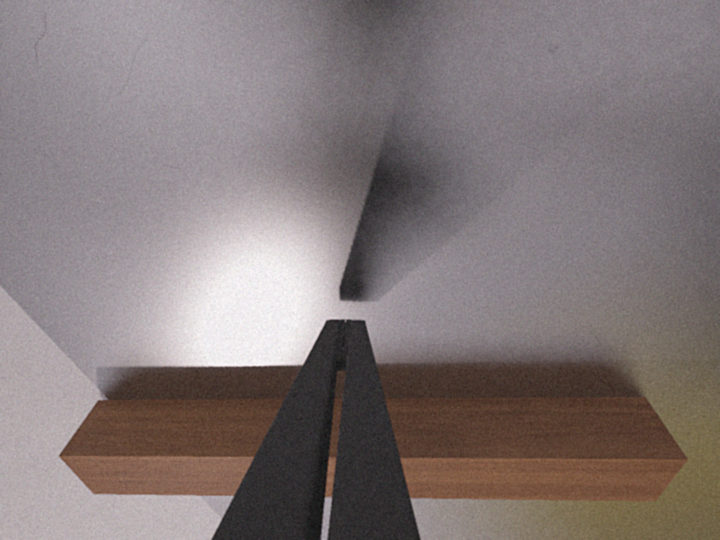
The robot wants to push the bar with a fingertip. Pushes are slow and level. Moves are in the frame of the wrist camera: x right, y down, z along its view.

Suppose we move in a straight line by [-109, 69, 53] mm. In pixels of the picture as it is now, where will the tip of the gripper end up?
[121, 453]

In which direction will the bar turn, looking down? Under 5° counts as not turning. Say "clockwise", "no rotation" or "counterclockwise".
counterclockwise

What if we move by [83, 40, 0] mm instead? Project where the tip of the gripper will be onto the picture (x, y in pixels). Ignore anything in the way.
[591, 442]
